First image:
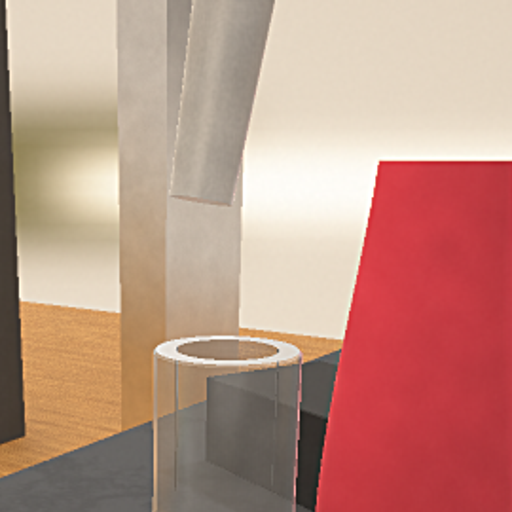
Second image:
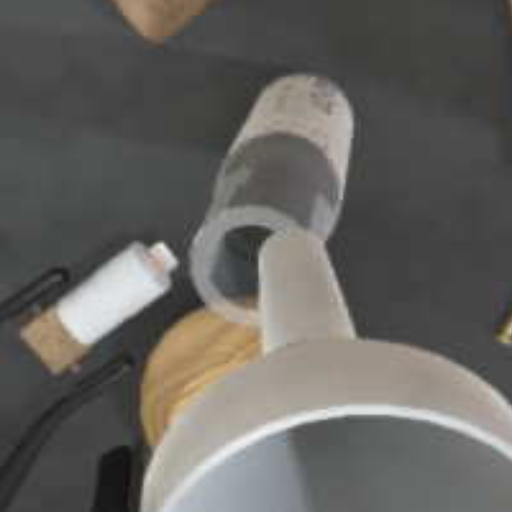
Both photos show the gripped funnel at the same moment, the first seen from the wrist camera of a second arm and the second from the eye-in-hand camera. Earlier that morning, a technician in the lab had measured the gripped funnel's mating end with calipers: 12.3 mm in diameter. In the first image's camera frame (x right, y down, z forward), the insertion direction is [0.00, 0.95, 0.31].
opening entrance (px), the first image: (227, 349)
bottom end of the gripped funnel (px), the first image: (200, 200)
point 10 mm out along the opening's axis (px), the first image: (229, 281)
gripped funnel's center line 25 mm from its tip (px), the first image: (228, 29)
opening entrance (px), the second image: (253, 268)
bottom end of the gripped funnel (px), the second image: (292, 259)
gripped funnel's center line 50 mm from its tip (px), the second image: (337, 487)
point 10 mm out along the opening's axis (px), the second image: (244, 292)
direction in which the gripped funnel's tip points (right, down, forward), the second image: [0.00, -0.28, 0.96]
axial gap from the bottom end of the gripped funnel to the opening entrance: 20.7 mm
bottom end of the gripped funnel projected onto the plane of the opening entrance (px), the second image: (304, 211)
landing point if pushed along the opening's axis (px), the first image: (199, 333)
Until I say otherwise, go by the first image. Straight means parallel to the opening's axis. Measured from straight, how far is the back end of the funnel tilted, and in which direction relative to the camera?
7°, away from the camera
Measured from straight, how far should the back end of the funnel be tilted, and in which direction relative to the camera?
7°, toward the camera
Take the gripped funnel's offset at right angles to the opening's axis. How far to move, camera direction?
12.8 mm toward the camera.
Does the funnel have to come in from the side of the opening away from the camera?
Yes
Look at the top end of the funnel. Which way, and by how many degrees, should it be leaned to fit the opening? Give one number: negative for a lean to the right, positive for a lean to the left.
+9°
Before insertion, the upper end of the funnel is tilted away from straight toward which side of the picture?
Right
